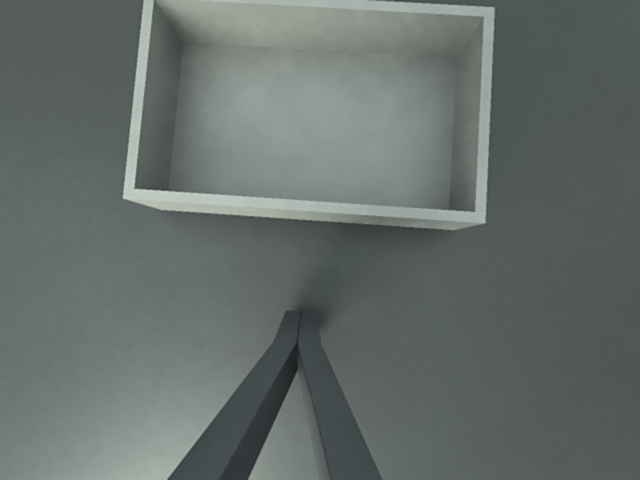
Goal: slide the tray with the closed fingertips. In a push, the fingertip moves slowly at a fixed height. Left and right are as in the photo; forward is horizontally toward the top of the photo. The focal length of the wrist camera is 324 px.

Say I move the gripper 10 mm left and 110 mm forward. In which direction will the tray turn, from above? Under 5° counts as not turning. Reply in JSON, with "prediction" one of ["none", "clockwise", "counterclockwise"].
{"prediction": "clockwise"}

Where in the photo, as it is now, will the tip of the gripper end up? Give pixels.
(281, 87)

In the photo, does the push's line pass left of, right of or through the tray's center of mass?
Left of it
